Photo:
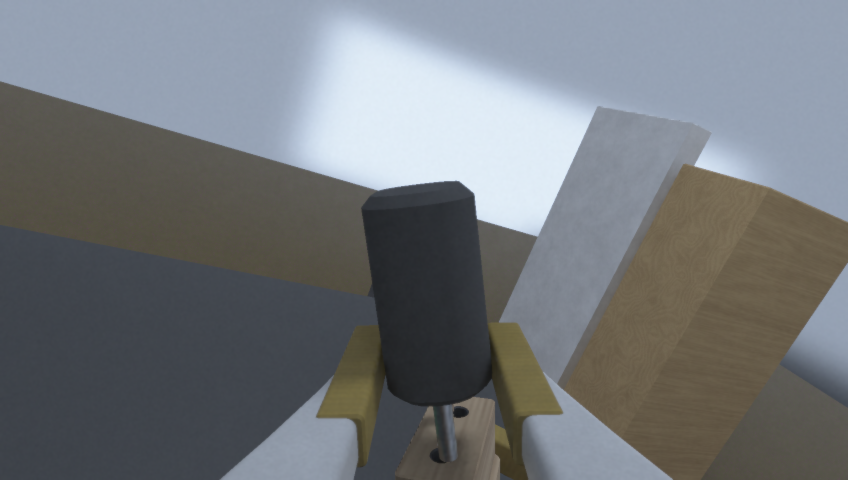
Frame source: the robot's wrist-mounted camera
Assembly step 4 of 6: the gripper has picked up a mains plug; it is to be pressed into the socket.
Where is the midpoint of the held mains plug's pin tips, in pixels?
[447, 432]
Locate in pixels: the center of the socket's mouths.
[450, 431]
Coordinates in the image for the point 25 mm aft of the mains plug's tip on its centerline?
[436, 339]
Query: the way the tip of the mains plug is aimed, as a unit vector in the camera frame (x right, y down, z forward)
[0.12, 0.98, 0.18]
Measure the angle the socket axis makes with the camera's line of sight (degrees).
56
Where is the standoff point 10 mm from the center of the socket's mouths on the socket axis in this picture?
[450, 396]
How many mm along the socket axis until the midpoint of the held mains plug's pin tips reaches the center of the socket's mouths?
2.1 mm
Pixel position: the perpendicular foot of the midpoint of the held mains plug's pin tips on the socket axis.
[450, 424]
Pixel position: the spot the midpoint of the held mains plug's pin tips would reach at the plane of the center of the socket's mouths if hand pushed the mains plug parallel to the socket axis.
[447, 440]
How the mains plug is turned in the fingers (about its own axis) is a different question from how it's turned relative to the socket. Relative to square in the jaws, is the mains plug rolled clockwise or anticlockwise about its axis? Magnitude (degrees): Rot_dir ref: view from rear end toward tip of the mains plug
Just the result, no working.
0°
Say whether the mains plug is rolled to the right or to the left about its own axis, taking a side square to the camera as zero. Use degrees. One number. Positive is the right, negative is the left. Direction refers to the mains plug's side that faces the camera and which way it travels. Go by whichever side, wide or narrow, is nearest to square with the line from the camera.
-2
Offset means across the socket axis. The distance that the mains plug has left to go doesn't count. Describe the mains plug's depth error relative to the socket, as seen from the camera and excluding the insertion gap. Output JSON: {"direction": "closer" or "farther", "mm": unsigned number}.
{"direction": "closer", "mm": 3.5}
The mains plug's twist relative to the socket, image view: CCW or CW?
CCW
